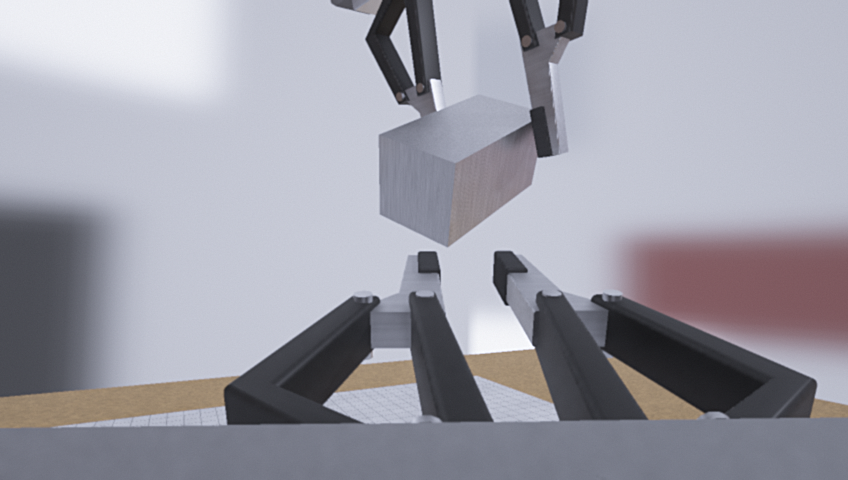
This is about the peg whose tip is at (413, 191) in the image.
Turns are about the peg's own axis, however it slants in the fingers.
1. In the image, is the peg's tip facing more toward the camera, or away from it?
Toward
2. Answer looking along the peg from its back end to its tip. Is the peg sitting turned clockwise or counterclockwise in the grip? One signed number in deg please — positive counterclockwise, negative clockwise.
+30
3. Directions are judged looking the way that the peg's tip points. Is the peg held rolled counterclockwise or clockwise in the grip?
Counterclockwise
